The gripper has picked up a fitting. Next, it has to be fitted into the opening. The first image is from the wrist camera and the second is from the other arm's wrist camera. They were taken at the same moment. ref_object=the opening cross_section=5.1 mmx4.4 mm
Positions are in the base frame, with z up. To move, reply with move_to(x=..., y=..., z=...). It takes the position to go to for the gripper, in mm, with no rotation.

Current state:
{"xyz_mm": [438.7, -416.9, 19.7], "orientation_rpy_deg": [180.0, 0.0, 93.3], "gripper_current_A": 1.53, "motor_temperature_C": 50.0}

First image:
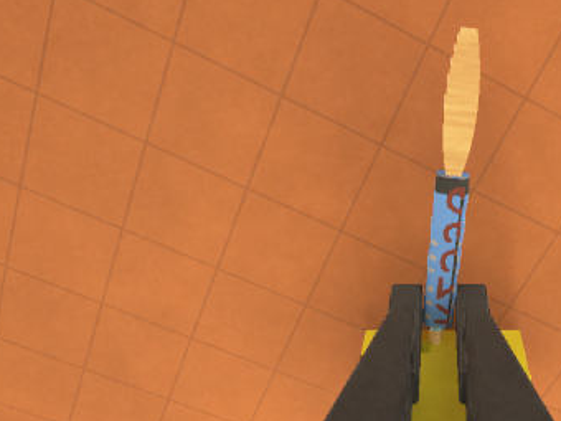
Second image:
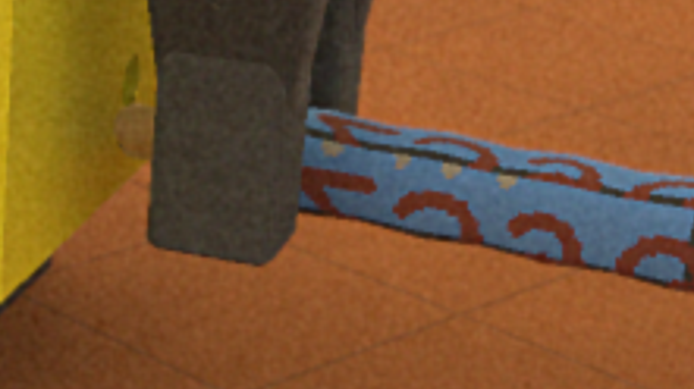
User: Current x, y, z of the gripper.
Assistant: [438.7, -416.9, 19.7]
